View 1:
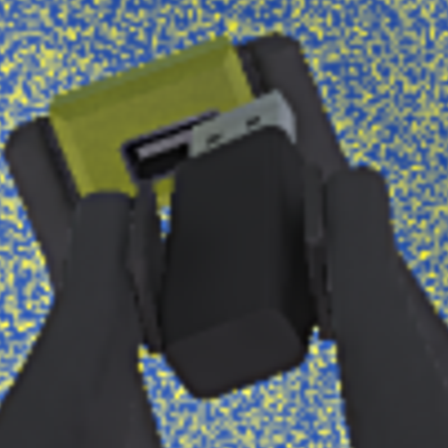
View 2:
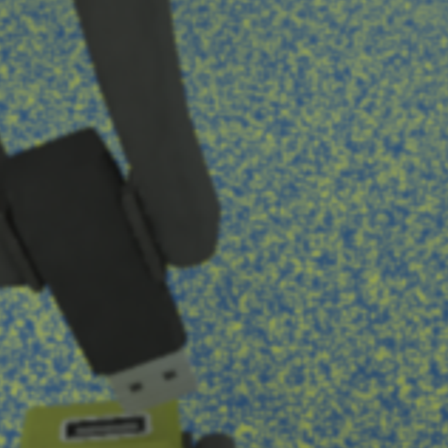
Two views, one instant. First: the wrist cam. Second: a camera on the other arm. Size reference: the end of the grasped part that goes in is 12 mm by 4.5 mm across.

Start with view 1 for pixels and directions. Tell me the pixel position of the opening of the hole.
[177, 148]
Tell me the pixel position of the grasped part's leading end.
[243, 121]
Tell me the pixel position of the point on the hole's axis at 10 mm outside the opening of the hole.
[179, 161]
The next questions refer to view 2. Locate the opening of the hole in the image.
[105, 427]
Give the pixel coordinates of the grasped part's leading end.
[160, 393]
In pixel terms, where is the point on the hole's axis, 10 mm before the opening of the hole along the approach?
[97, 373]
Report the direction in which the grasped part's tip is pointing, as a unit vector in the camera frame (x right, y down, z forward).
[0.30, 0.82, 0.49]
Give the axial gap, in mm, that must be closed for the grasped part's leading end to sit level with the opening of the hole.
5 mm
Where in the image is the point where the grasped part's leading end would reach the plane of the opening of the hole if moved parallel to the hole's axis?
[163, 418]
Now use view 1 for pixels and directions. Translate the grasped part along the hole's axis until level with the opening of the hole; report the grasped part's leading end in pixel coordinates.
[240, 116]
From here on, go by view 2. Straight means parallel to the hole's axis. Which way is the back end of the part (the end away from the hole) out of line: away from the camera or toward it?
Toward it
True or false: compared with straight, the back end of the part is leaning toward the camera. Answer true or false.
true
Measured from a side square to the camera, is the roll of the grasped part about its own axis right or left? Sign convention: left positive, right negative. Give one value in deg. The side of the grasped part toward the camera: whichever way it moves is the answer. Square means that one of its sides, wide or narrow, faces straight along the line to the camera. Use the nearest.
7
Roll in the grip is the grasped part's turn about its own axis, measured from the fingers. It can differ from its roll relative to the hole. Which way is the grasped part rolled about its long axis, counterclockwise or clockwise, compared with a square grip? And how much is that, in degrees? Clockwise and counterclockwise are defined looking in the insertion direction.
Counterclockwise, 20°
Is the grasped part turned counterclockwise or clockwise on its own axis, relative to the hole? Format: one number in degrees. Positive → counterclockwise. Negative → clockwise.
7
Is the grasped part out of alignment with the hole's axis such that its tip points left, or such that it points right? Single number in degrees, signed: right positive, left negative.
13
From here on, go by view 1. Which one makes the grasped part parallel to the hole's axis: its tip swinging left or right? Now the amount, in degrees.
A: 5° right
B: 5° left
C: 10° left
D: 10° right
B
